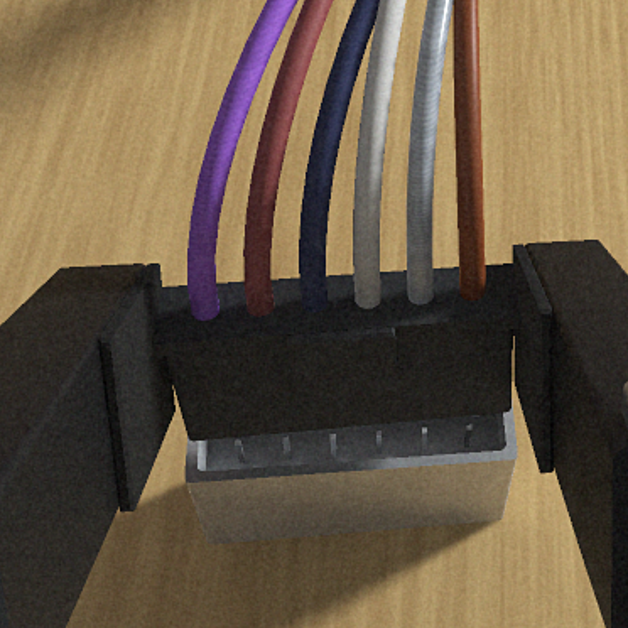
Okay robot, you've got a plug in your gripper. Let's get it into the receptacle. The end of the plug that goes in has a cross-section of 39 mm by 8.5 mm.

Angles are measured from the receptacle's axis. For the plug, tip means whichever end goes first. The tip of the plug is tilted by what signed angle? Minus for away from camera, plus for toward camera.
+13°
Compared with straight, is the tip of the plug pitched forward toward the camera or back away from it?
The tip is pitched forward toward the camera.
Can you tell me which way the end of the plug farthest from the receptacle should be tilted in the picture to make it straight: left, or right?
Right
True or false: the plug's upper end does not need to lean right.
false
